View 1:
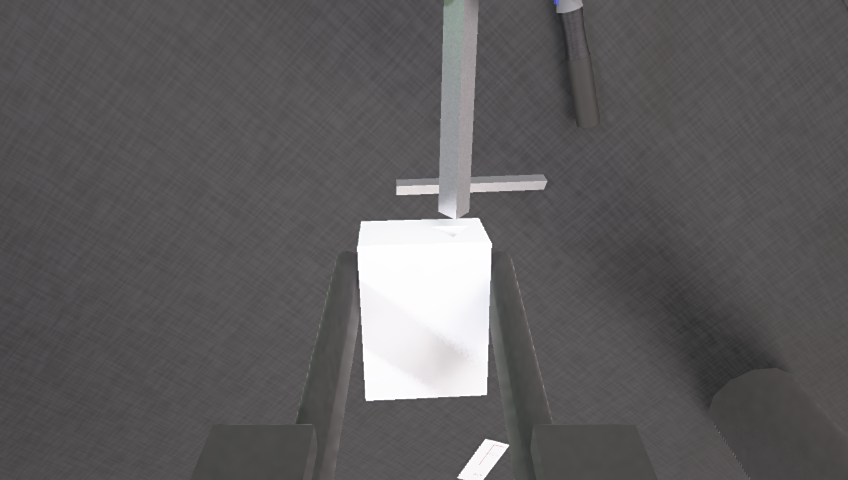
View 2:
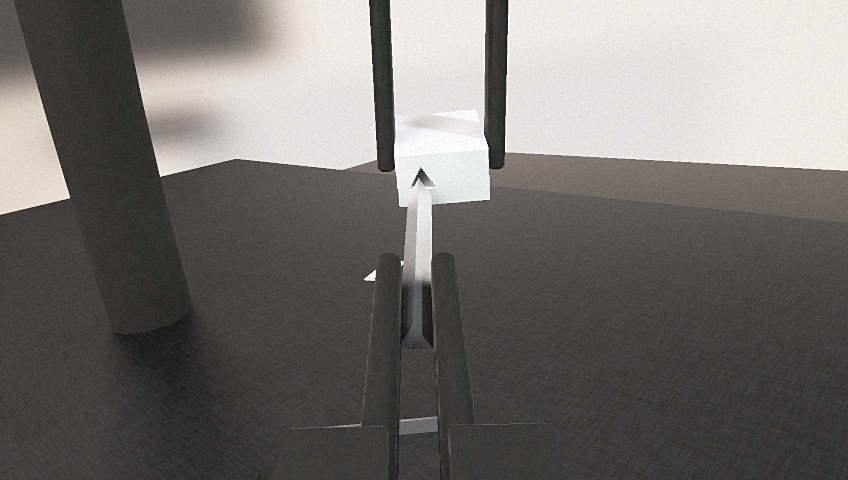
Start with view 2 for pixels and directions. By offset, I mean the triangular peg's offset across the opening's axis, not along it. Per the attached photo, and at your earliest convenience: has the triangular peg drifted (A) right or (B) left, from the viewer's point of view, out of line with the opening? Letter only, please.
B

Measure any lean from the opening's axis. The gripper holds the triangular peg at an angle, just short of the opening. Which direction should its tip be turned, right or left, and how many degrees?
Left, 2 degrees

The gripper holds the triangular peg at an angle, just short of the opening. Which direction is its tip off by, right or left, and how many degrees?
Right, 2 degrees

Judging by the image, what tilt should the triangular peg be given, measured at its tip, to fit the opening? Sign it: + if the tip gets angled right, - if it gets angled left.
-2°

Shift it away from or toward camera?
Toward

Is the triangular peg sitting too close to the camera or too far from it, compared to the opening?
Too far

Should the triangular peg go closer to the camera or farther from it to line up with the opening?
Closer
